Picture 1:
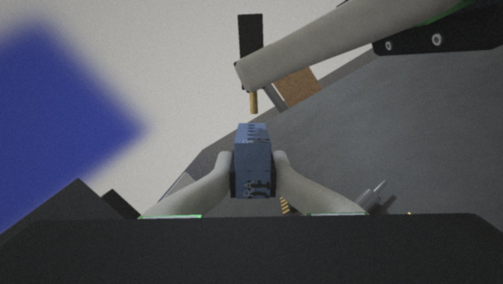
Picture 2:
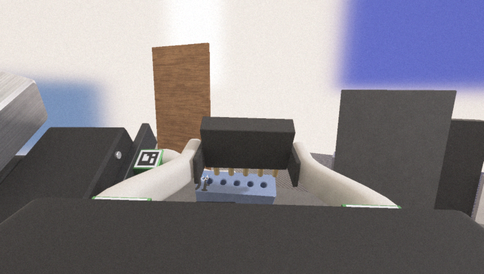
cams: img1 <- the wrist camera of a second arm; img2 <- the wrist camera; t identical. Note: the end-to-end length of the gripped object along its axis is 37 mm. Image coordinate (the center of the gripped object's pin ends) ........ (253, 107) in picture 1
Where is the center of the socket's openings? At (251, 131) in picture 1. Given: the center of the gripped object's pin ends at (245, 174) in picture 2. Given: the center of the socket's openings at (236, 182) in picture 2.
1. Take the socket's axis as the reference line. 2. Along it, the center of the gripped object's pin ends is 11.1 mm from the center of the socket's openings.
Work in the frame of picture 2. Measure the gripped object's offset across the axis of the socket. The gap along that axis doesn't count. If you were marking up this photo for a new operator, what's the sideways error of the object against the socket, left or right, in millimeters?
Right, 5 mm
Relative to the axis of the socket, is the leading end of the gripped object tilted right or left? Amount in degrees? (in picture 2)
Right, 4.0°
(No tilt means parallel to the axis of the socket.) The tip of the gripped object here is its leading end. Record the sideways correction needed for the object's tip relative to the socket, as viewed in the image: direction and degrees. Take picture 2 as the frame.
Left, 4.0°
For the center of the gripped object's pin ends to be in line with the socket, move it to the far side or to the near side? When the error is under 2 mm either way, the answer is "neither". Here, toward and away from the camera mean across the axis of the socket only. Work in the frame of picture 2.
neither
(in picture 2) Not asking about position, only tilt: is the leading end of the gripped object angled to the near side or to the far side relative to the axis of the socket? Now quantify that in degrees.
Near side, 1.9°
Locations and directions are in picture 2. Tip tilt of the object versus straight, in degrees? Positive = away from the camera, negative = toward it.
-1.9°
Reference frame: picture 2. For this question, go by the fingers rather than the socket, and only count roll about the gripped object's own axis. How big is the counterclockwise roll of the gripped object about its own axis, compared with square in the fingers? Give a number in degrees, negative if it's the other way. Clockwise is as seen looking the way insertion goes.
0.0
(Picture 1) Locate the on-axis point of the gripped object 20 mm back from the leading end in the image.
(251, 63)
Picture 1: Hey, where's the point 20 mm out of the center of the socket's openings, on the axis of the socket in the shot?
(251, 88)
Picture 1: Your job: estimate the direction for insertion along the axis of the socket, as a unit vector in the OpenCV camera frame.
[0.01, 0.96, 0.27]
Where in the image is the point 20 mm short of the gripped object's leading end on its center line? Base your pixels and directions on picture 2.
(246, 149)
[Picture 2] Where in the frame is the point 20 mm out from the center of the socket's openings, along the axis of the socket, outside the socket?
(238, 162)
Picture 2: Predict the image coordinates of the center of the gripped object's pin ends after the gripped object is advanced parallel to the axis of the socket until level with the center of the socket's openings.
(244, 184)
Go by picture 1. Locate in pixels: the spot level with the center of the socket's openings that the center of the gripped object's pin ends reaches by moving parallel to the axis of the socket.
(253, 129)
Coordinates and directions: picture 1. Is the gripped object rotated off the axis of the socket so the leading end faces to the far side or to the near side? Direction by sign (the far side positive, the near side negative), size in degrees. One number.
3.9
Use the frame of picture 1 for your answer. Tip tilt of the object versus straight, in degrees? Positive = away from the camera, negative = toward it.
+3.9°
